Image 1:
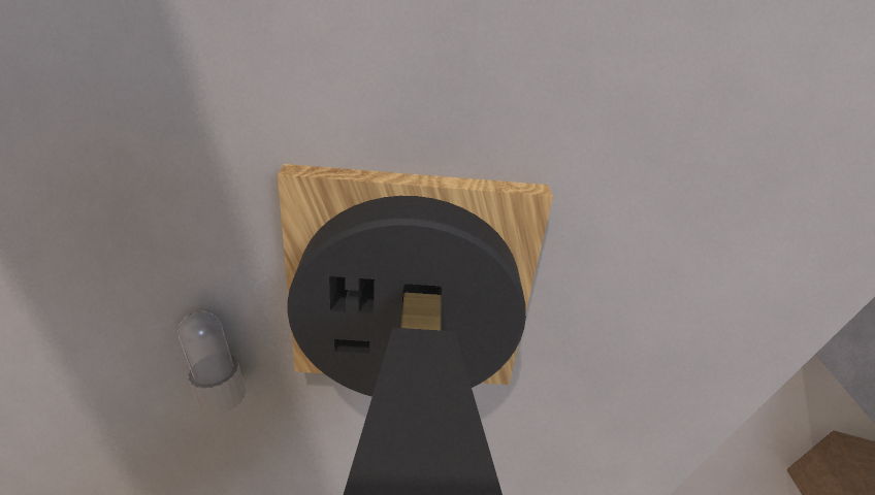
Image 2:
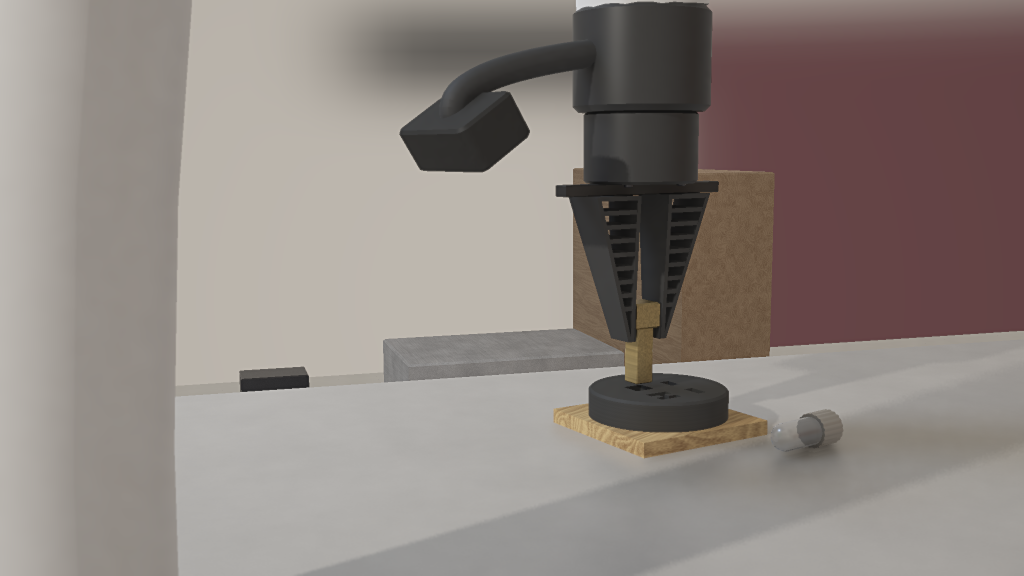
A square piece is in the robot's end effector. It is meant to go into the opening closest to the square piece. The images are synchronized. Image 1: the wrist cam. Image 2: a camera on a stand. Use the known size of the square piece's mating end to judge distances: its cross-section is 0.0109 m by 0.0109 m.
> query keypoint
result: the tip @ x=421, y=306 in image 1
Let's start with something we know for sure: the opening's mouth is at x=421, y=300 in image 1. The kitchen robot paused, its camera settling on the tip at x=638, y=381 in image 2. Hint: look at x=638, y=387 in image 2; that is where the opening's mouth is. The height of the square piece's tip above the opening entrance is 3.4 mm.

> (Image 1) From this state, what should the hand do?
It's lined up and straight, so guide it straight in.
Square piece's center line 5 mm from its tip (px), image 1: x=420, y=317
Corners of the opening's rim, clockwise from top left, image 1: x=403, y=283, x=442, y=286, x=438, y=315, x=401, y=313
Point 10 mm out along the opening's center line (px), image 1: x=420, y=322
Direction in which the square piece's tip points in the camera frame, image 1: [0.00, -0.55, 0.84]
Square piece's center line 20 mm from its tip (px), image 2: x=639, y=345
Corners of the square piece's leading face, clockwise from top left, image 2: x=625, y=381, x=640, y=379, x=651, y=382, x=636, y=384
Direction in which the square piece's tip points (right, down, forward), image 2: [0.00, 0.99, 0.14]
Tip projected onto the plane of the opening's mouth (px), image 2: x=638, y=387
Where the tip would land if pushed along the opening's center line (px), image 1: x=421, y=299
